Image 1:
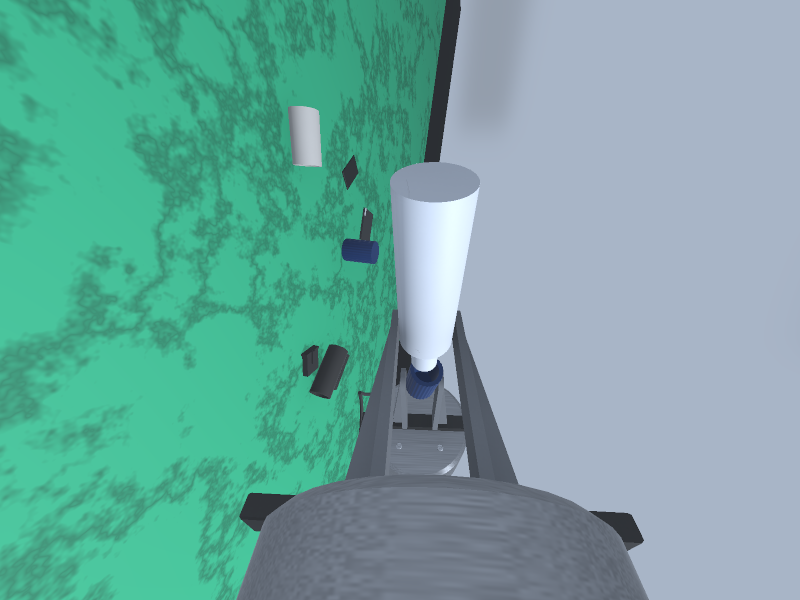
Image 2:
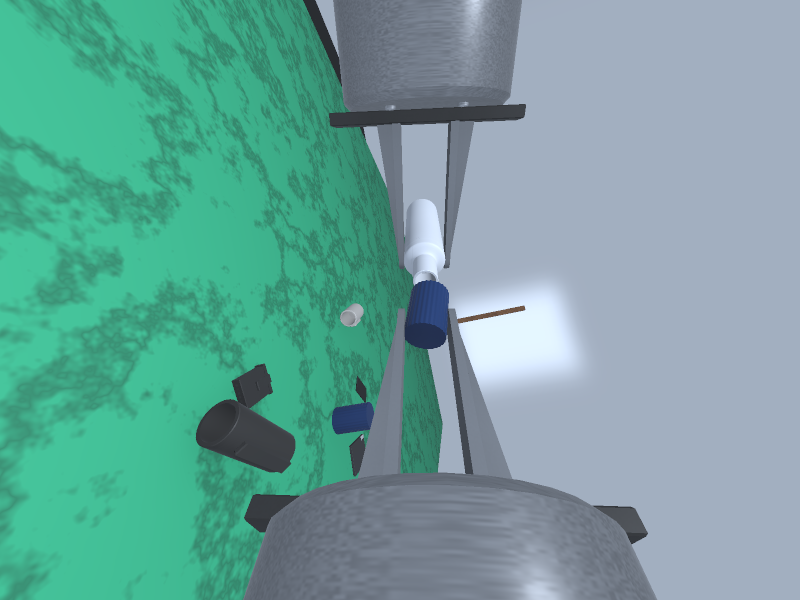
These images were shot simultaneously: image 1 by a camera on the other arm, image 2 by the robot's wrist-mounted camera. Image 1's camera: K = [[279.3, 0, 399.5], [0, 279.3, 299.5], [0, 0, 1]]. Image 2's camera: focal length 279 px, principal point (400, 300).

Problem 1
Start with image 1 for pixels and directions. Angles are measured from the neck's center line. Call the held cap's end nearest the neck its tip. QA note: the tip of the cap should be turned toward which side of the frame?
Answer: Left
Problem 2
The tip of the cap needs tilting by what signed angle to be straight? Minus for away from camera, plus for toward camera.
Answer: -8°
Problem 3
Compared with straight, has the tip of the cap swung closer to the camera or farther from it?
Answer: closer
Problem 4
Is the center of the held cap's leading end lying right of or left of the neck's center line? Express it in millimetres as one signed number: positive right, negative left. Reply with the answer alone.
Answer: 2
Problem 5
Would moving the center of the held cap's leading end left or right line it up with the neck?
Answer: left
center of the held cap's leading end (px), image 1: (426, 369)
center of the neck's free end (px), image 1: (424, 360)
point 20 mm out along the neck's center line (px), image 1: (423, 376)
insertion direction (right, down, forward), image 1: [-0.03, -0.68, -0.74]
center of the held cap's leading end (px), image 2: (430, 294)
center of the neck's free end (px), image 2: (425, 281)
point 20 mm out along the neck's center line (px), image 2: (426, 302)
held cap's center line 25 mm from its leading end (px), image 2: (425, 330)
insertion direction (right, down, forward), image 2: [0.04, -0.61, 0.79]
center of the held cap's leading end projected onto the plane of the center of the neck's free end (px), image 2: (429, 281)
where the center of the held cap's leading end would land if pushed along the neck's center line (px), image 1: (427, 359)
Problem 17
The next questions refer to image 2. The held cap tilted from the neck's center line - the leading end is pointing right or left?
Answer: right
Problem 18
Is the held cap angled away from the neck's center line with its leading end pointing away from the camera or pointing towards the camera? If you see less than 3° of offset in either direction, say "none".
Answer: towards
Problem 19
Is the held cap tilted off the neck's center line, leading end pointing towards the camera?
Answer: yes
